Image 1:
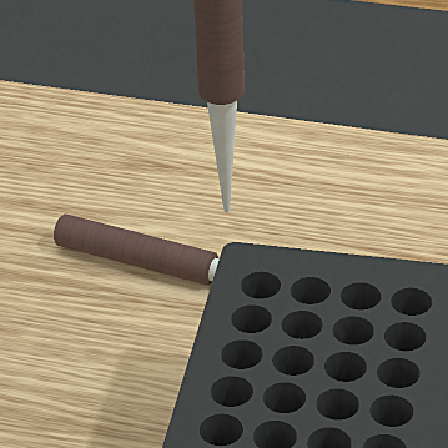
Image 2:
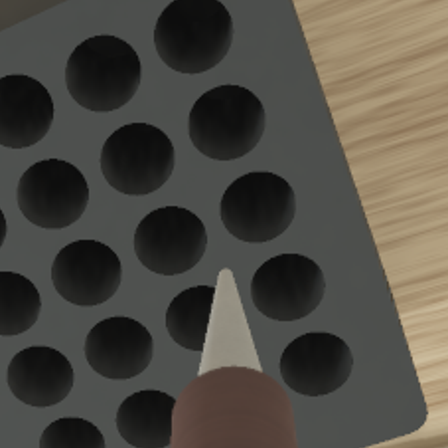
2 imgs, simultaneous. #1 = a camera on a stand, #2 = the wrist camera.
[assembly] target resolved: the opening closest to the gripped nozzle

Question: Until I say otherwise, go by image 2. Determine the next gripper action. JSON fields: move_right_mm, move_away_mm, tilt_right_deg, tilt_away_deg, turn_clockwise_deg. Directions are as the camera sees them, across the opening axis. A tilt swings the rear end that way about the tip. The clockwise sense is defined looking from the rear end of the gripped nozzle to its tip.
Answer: {"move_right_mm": 1.5, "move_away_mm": 0.2, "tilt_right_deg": 0, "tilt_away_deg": 0, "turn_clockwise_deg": 0}
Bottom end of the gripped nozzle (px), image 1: (226, 210)
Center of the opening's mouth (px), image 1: (231, 391)
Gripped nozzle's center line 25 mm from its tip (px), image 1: (224, 150)
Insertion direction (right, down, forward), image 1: [0.06, 0.79, 0.61]
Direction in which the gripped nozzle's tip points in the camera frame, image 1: [0.06, 0.79, 0.61]
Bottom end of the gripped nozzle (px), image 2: (225, 275)
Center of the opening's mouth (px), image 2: (226, 123)
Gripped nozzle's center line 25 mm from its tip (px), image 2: (228, 341)
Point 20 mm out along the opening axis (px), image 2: (228, 151)
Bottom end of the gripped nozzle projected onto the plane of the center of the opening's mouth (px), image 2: (218, 122)
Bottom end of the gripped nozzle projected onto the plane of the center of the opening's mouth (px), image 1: (235, 392)
